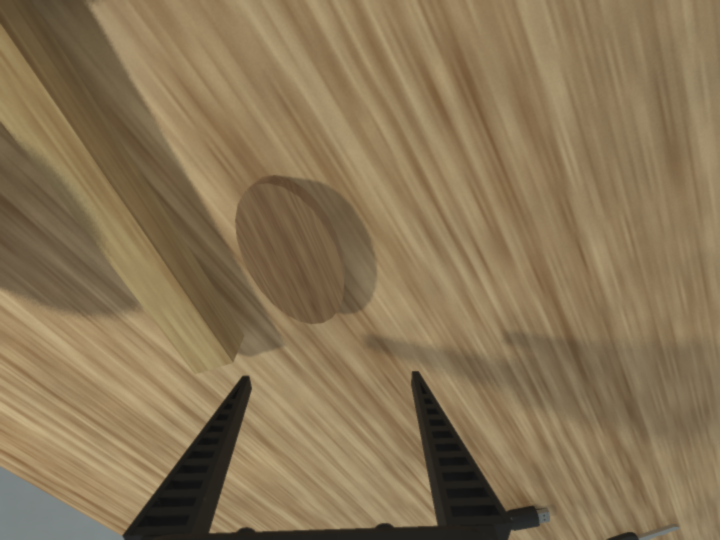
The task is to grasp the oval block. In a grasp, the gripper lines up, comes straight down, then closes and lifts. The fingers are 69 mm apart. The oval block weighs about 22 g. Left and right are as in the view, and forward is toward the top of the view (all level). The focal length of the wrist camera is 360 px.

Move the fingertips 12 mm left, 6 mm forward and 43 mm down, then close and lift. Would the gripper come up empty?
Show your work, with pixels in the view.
Open fingertips: (246, 313) and (377, 310)
Their height above the table: 4 mm
Way in: clear.
The fingers overlap it by 11 mm from their tips.
They only catch its edge, so the first finger pushes it aside.
Answer: Yes

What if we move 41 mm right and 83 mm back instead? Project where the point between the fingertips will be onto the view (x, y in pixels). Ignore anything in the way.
(412, 493)
